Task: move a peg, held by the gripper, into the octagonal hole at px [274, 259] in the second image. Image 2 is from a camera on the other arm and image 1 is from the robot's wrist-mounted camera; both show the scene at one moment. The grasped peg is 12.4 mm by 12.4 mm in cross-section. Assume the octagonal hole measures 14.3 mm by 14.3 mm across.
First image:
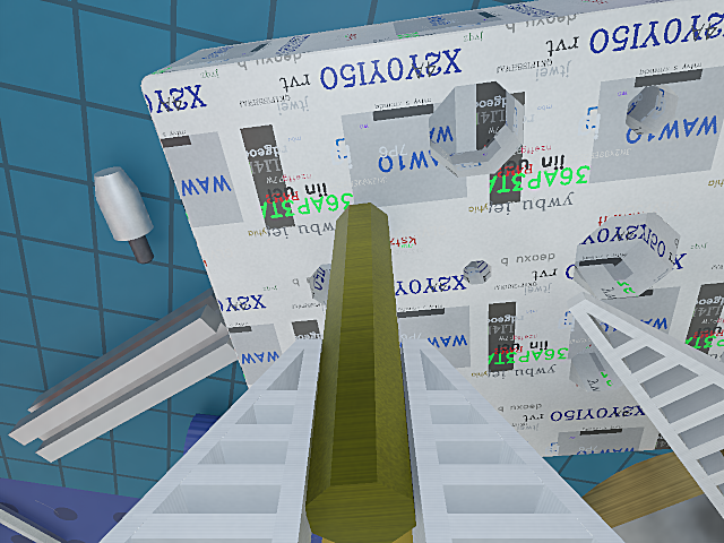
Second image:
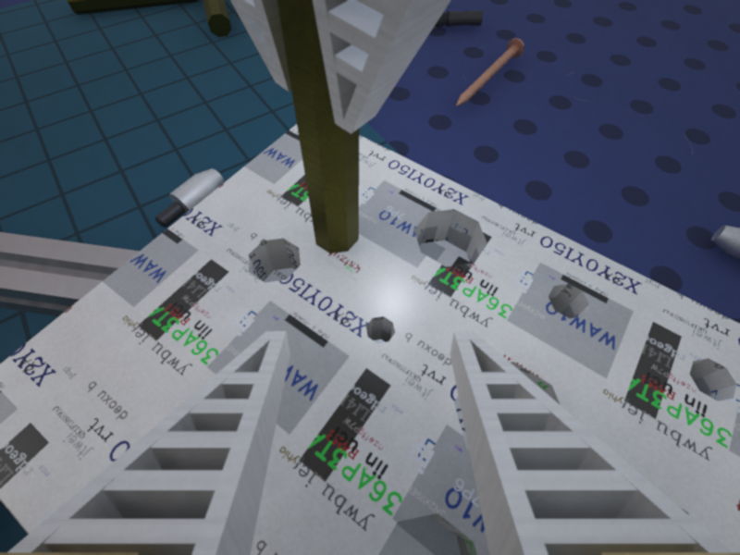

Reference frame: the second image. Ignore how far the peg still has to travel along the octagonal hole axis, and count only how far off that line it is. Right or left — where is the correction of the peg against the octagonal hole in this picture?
Left

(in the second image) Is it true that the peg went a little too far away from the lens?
Yes

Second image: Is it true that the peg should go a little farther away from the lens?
No

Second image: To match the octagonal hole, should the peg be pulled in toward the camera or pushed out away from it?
Pulled in
